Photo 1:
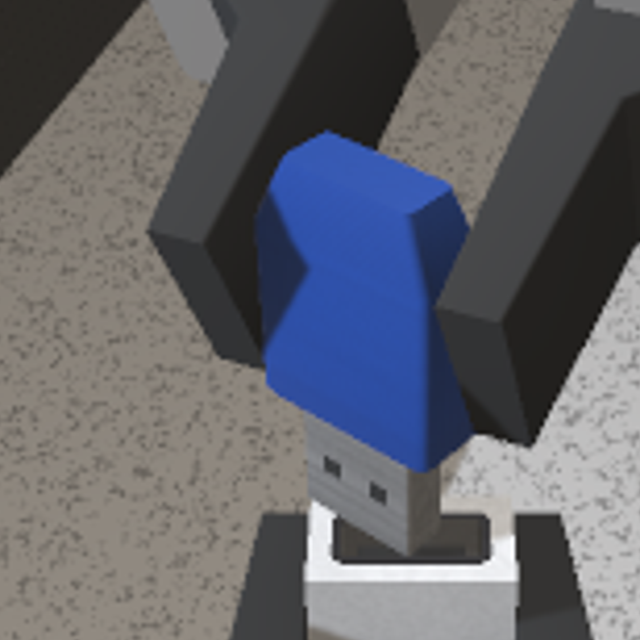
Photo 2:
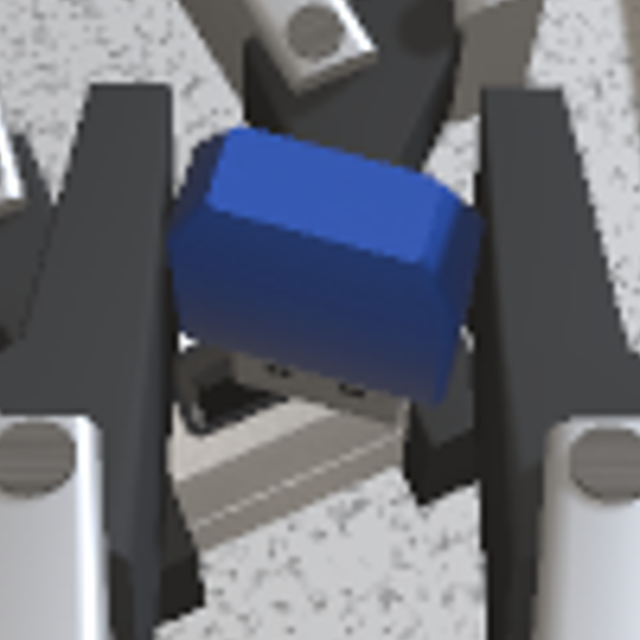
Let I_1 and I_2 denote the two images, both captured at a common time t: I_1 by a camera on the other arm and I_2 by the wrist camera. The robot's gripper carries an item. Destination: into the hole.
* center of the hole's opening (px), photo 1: (411,537)
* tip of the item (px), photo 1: (373,515)
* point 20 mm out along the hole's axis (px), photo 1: (411,356)
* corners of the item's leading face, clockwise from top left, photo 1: (307,499), (340,473), (440,531), (408,559)
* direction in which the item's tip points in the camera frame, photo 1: [0.00, 0.79, 0.61]
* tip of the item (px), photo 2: (323,375)
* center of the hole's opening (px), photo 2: (264,361)
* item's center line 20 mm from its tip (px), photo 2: (324,280)
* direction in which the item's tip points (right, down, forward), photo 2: [0.00, 0.51, 0.86]
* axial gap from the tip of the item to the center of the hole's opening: 0 mm
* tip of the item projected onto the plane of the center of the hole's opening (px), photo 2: (323,376)
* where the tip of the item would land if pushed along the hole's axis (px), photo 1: (373,516)
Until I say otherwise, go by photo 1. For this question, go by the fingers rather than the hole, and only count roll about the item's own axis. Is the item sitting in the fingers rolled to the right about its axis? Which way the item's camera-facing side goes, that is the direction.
no
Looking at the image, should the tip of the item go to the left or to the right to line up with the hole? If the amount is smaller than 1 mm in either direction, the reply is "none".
right
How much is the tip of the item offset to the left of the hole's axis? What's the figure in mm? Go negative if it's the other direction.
3
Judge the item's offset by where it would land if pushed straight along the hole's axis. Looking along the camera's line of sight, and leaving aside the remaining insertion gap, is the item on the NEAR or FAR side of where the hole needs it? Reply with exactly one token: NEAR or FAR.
FAR
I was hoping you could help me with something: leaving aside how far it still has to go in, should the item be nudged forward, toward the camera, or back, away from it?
forward
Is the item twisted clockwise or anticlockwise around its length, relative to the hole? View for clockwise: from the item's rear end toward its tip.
clockwise
